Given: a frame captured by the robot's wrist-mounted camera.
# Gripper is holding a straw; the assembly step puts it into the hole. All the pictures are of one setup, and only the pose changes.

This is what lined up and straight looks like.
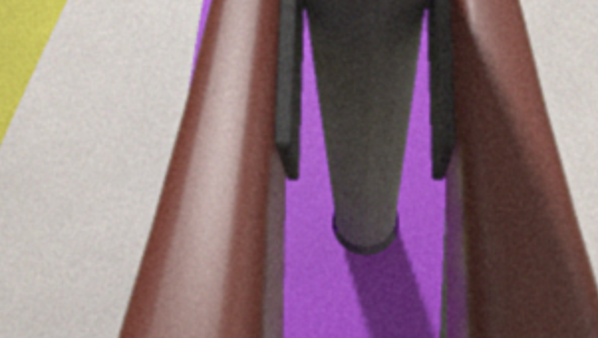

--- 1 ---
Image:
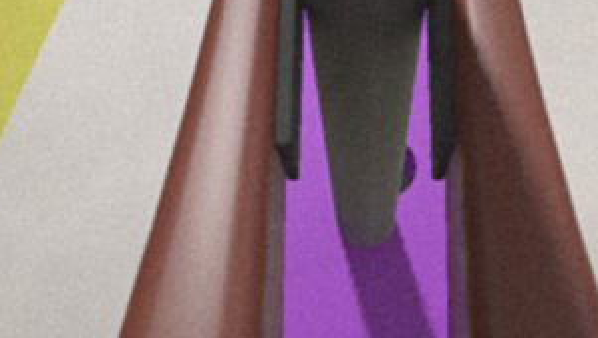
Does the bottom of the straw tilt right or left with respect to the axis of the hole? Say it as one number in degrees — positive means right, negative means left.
0
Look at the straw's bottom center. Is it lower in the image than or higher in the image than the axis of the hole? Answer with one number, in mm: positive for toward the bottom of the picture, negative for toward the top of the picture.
10.3
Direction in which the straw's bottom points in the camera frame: [0.00, 0.47, 0.88]

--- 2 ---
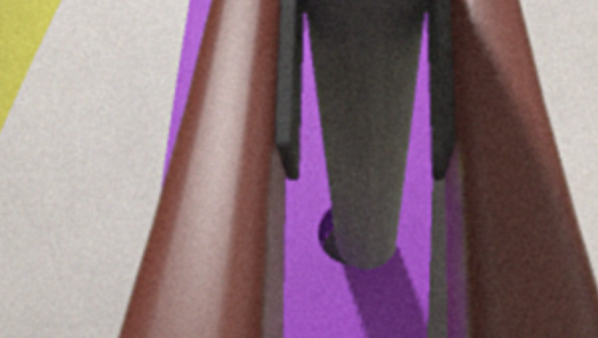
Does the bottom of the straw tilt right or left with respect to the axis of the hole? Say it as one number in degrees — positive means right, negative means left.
0
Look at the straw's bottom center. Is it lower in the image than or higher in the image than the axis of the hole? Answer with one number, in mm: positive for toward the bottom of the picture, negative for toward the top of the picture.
2.5
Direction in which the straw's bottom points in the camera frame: [0.00, 0.51, 0.86]

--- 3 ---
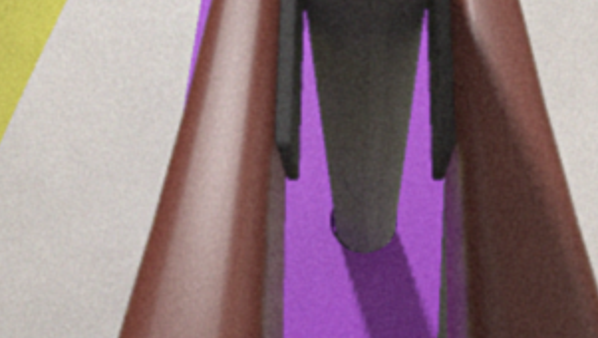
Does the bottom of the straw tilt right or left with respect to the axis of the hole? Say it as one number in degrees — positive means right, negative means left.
0
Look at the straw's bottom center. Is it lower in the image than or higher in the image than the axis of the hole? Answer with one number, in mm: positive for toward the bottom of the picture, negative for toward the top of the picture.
1.5
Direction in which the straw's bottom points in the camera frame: [0.00, 0.48, 0.88]

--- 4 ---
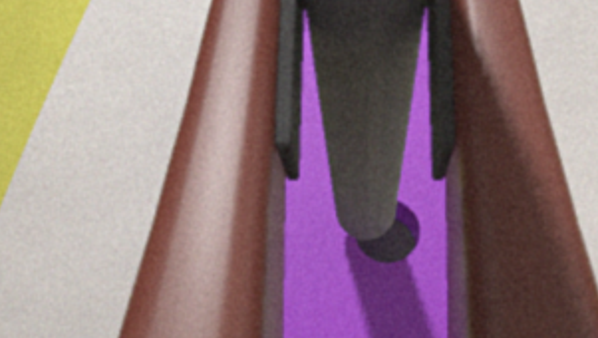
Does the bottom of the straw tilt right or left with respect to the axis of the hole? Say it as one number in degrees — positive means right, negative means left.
0
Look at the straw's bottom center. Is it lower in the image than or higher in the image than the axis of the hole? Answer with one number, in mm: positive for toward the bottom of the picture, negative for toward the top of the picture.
-2.0
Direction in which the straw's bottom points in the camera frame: [0.00, 0.46, 0.89]
